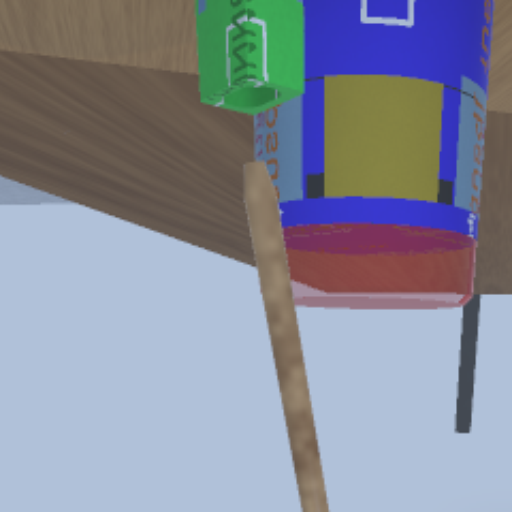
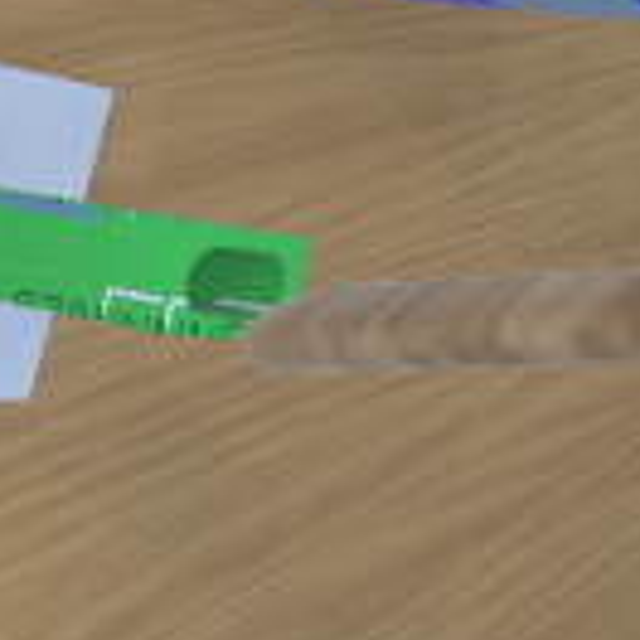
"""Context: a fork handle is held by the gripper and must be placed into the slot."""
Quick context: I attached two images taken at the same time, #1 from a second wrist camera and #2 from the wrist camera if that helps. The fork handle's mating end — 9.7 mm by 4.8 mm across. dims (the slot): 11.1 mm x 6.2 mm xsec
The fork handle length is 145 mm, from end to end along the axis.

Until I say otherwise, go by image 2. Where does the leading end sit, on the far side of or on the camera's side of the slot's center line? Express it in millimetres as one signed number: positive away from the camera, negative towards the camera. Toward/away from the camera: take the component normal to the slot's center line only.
-5
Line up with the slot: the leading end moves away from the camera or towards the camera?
Away
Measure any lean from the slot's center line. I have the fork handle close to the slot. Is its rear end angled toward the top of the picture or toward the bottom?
Top
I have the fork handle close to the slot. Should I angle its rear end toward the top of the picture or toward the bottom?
Bottom
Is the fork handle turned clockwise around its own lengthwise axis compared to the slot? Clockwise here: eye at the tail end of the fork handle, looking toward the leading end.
No
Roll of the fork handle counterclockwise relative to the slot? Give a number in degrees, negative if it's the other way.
+34
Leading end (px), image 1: (254, 164)
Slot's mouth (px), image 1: (251, 97)
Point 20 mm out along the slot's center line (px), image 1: (256, 249)
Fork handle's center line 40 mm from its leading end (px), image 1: (303, 439)
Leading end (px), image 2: (265, 331)
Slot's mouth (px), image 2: (237, 284)
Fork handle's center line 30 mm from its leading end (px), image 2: (561, 317)
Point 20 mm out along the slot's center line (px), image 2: (413, 316)
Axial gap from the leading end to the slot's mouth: 10 mm
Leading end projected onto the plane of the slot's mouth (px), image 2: (180, 314)
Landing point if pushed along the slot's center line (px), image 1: (252, 83)
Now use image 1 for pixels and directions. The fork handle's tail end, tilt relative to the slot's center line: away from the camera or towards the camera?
Away
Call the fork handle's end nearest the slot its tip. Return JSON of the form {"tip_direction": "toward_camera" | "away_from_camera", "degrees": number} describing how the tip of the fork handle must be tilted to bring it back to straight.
{"tip_direction": "away_from_camera", "degrees": 4}
